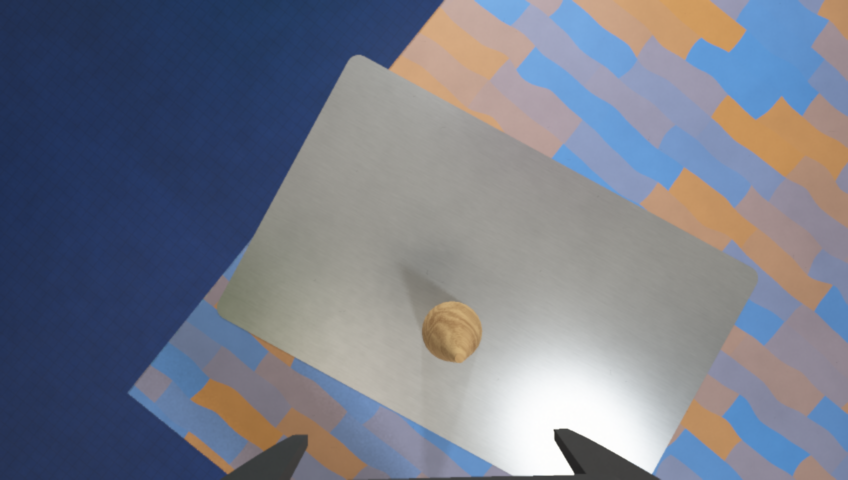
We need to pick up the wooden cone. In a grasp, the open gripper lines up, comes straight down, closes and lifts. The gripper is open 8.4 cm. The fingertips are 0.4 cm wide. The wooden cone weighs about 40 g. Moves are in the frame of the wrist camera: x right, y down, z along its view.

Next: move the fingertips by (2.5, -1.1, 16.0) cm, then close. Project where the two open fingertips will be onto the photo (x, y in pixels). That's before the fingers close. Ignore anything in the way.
(403, 318) and (519, 315)

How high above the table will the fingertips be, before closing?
6.4 cm

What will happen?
The fingers miss it, and close on air.
